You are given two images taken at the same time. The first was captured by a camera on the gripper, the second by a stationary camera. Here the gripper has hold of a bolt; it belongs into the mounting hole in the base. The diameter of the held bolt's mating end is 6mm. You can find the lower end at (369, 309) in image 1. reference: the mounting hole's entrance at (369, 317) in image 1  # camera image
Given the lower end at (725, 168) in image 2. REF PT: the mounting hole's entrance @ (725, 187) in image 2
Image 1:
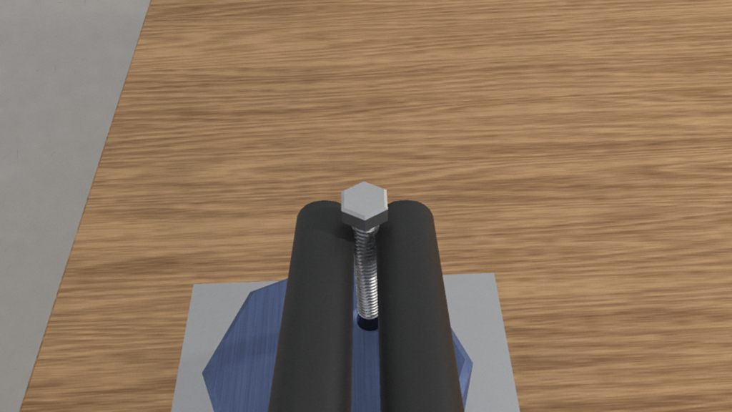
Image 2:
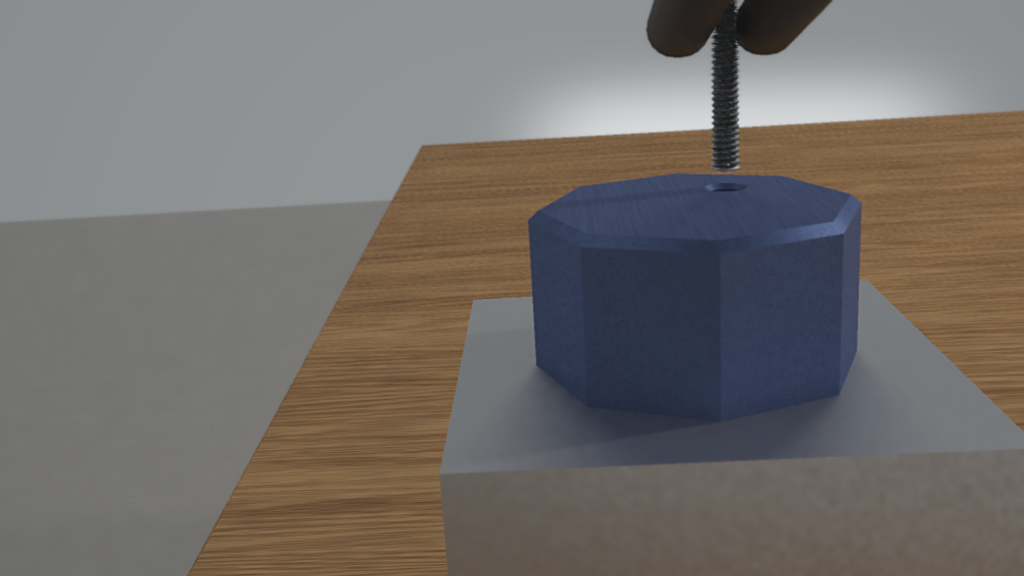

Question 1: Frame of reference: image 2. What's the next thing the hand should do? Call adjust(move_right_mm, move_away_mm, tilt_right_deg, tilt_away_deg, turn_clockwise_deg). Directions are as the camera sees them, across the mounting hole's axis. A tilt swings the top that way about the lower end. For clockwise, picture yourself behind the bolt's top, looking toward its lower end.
adjust(0.0, 0.4, 0, 0, 0)
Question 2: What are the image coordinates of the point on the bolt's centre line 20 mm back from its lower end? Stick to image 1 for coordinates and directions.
(367, 261)
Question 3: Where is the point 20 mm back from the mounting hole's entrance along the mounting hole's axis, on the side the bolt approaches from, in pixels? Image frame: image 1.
(367, 270)
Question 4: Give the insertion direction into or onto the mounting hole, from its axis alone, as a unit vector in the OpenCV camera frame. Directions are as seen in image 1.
[0.03, 0.67, 0.74]
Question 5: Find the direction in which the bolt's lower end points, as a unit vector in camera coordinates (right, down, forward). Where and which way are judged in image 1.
[0.03, 0.67, 0.74]
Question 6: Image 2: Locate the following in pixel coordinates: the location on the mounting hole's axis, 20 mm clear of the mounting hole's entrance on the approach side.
(725, 90)
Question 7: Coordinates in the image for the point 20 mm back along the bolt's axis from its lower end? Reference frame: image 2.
(725, 71)
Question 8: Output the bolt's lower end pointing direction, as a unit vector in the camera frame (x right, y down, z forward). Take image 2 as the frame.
[0.06, 0.96, 0.29]
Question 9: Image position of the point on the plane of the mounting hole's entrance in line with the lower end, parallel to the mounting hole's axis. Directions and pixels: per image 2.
(725, 187)
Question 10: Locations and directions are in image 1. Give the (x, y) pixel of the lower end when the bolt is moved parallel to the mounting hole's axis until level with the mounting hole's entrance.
(369, 318)
